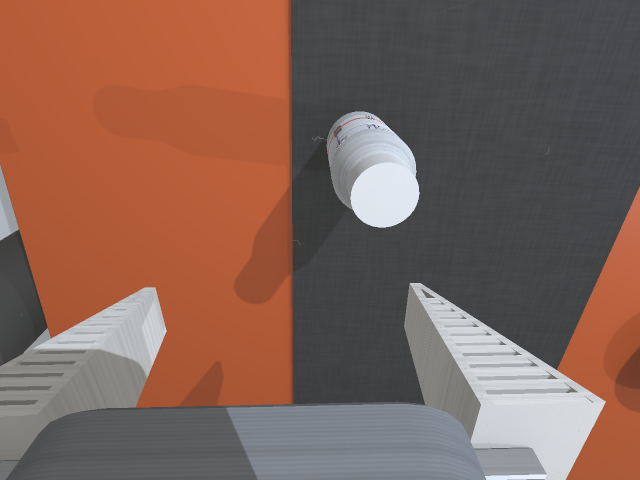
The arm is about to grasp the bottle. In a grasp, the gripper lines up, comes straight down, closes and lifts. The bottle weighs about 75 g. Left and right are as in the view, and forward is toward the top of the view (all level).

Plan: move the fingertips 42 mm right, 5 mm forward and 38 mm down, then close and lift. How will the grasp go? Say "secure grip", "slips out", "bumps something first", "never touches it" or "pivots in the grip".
never touches it

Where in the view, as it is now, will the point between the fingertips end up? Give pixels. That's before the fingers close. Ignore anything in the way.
(392, 240)

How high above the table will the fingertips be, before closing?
101 mm

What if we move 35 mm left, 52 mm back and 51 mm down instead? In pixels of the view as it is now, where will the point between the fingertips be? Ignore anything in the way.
(227, 327)

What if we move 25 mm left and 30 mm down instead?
(225, 262)

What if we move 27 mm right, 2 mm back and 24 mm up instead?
(379, 367)

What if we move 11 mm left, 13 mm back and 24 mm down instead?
(261, 296)

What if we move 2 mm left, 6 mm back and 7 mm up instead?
(276, 337)

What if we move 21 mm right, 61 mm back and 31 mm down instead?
(338, 369)

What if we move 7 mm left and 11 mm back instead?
(265, 334)

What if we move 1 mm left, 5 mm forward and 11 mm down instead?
(283, 278)
